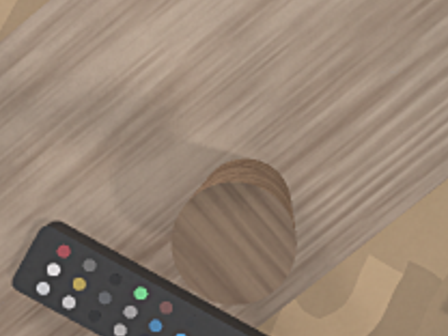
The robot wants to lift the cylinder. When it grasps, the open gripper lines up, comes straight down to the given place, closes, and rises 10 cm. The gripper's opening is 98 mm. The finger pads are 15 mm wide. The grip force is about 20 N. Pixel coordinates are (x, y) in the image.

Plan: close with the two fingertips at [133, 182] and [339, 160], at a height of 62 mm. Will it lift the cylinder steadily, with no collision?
No.
